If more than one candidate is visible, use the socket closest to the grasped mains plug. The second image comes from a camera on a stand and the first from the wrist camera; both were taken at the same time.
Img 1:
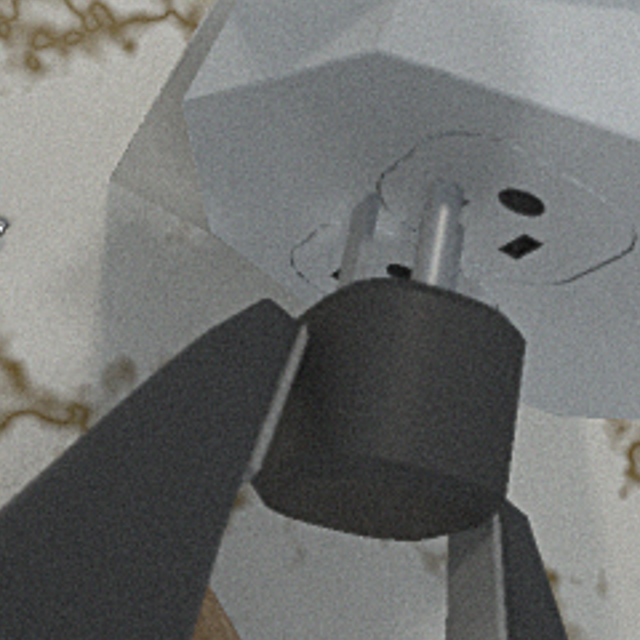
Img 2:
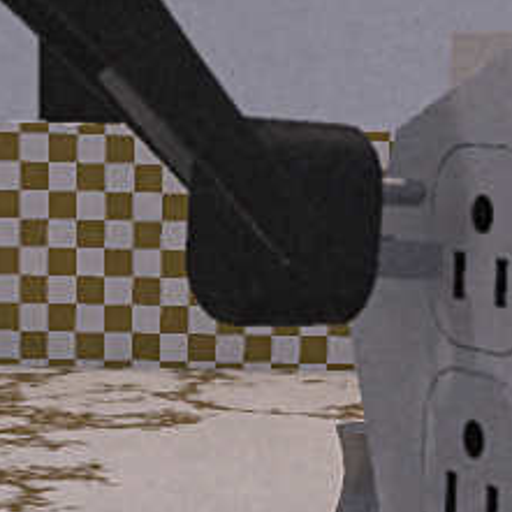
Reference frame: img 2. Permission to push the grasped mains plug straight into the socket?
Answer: No. Swing the grasped mains plug's back end 10° away from the camera, pivoting on its tip. Shift the grasped mains plug 4 mm down in the image and 11 mm towards the camera. Then slide it straight in.

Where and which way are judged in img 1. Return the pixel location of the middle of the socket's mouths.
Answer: (501, 215)

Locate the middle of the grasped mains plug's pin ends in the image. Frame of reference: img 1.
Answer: (426, 202)

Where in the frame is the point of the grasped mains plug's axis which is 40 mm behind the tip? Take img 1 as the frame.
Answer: (371, 504)

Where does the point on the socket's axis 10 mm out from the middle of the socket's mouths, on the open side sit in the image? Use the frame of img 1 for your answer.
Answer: (478, 276)

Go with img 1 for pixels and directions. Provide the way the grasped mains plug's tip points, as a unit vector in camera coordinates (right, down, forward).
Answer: [0.15, -0.87, 0.47]

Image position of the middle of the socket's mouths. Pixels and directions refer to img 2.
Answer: (481, 249)

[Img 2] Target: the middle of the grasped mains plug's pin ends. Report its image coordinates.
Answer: (417, 227)

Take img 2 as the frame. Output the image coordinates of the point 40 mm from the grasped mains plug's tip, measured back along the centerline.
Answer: (231, 221)

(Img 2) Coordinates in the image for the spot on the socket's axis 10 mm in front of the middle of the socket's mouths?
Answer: (430, 250)

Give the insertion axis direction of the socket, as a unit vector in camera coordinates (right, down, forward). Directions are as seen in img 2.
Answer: [0.88, -0.04, 0.46]

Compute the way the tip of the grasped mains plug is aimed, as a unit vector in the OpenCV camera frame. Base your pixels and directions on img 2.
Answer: [0.79, -0.02, 0.62]

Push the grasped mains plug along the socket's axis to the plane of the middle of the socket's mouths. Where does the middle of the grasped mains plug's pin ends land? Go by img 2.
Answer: (444, 226)

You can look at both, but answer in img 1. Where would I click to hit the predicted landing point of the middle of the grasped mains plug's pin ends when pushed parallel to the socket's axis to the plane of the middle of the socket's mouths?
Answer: (440, 168)

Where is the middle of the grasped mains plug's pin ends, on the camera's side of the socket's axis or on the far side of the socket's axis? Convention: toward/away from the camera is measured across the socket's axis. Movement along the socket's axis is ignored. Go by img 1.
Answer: camera's side

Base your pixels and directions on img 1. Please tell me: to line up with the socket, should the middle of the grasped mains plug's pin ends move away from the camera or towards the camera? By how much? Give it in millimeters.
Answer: away, 6 mm

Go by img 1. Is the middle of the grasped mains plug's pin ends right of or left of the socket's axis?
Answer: left
